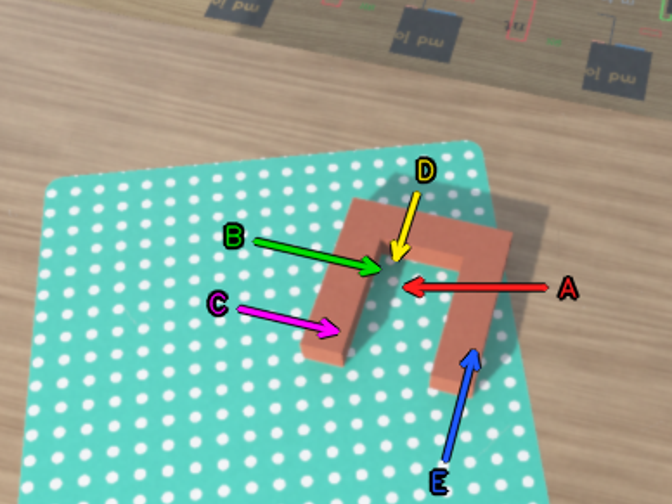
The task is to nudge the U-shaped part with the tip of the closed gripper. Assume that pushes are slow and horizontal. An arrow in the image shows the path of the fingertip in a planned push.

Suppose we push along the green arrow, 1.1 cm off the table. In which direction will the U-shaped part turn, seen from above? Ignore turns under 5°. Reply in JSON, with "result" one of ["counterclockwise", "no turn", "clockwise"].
{"result": "no turn"}
